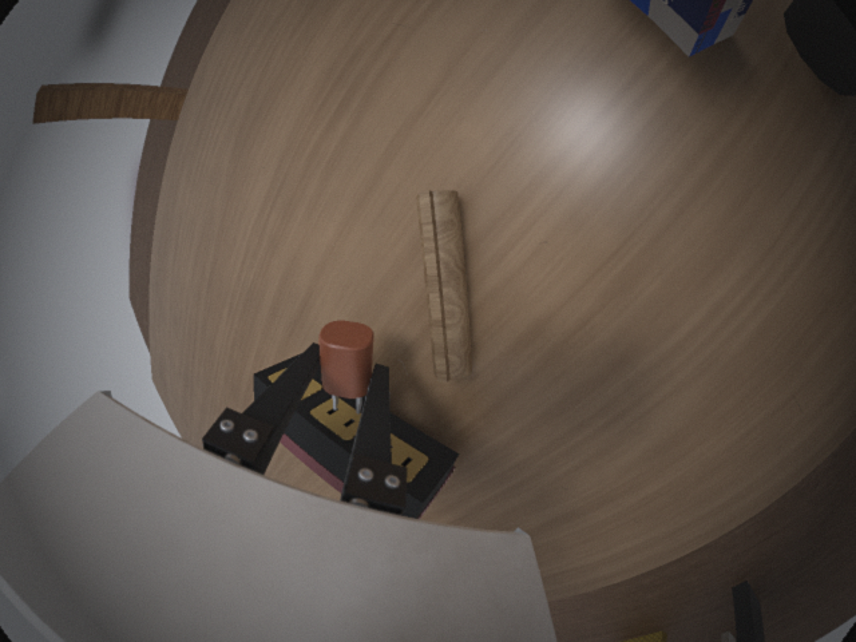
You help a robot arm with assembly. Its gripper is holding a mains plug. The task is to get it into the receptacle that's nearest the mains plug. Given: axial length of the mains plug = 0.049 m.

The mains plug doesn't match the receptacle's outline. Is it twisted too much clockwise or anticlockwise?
anticlockwise
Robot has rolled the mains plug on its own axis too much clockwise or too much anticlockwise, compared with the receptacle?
anticlockwise
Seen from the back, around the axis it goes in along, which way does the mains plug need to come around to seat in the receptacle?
Clockwise
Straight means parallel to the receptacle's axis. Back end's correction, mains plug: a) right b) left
a
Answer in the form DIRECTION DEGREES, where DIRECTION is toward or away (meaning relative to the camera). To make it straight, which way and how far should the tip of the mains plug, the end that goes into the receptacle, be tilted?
toward 7
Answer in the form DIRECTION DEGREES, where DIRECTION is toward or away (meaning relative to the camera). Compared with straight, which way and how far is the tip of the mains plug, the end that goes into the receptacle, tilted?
away 7
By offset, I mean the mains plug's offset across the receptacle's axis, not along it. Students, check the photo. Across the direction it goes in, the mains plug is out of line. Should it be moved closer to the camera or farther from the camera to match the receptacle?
Farther
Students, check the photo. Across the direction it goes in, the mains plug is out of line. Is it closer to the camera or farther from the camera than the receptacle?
Closer
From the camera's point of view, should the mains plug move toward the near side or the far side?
Toward the far side.
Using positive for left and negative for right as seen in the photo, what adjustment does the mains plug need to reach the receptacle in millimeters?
+2.8 mm
